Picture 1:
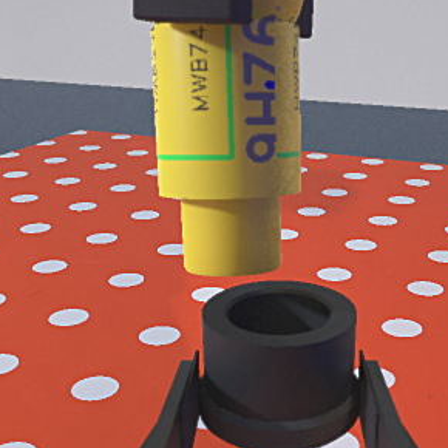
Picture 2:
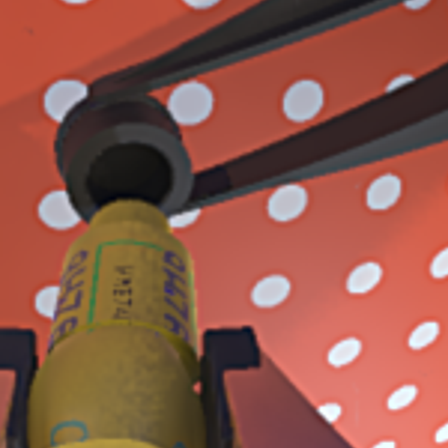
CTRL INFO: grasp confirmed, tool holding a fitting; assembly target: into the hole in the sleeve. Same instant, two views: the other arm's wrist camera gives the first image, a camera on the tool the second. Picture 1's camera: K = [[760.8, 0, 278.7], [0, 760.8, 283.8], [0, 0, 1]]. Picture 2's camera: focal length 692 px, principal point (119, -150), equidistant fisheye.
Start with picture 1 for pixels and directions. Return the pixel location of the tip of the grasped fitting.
(233, 267)
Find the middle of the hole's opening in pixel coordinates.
(279, 310)
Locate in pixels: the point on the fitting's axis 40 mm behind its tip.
(226, 68)
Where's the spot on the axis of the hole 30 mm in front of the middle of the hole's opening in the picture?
(279, 168)
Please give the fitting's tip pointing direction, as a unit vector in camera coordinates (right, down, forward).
[0.02, 0.98, 0.20]
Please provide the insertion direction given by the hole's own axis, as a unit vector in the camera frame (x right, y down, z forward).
[0.00, 0.92, 0.39]
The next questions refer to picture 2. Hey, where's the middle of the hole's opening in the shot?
(130, 181)
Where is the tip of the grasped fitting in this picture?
(130, 232)
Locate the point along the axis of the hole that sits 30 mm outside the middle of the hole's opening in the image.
(153, 243)
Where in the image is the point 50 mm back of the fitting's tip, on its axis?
(121, 381)
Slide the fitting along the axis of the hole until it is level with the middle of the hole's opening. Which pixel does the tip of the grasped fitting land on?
(125, 217)
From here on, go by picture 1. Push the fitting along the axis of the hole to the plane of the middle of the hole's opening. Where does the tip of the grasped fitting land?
(233, 301)
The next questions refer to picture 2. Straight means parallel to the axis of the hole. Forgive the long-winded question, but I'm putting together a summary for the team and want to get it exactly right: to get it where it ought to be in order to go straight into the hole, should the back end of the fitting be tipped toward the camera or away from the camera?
Toward
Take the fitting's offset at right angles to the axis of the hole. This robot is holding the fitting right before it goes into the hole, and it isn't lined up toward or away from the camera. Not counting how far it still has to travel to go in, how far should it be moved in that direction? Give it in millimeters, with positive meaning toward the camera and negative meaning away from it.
+9.7 mm
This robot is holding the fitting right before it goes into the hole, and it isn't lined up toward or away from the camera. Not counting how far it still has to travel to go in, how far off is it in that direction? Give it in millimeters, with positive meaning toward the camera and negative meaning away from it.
-9.7 mm
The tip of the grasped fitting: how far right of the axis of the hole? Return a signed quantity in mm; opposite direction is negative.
-4.0
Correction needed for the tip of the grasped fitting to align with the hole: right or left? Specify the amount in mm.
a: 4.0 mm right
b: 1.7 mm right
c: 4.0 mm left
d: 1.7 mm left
a
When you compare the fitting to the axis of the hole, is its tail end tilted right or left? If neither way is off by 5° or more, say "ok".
Left
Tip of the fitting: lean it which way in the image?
Left
